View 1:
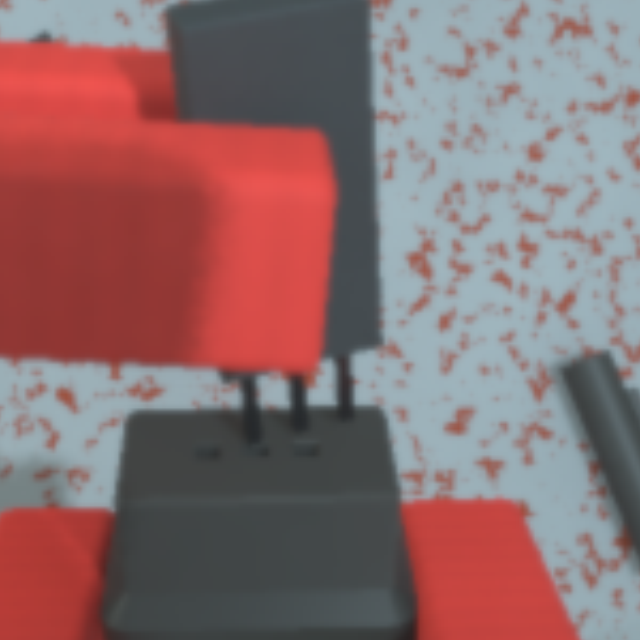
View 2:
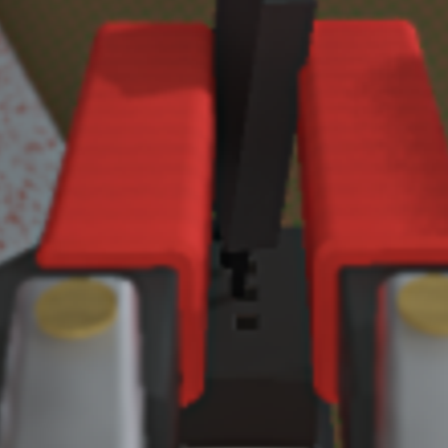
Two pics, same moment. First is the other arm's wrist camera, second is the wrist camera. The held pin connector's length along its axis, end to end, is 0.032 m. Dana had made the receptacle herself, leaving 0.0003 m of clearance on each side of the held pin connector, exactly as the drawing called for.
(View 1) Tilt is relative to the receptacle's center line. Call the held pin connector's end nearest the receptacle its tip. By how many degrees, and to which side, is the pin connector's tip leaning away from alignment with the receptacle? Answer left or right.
4 degrees, right

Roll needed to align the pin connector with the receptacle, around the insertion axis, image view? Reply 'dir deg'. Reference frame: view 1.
cw 16

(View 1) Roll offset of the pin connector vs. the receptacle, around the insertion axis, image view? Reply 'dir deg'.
ccw 16

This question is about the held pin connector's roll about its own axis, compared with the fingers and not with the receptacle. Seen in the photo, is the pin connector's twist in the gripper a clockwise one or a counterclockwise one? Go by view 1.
It's a counterclockwise twist.

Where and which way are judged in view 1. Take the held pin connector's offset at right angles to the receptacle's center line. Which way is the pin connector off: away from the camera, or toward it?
away

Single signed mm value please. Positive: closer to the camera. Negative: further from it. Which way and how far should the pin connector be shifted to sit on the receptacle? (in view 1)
1.9

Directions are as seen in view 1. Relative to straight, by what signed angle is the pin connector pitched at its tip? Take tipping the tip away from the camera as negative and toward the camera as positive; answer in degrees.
-6°

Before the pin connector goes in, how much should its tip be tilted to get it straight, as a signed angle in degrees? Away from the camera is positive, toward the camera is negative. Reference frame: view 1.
-6°

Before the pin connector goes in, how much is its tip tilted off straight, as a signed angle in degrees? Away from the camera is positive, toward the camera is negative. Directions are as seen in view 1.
+6°

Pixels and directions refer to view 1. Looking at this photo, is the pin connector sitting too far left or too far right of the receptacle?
It's sitting too far right.

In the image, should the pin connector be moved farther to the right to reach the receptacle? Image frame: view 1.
No

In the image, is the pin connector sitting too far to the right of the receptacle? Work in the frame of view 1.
Yes
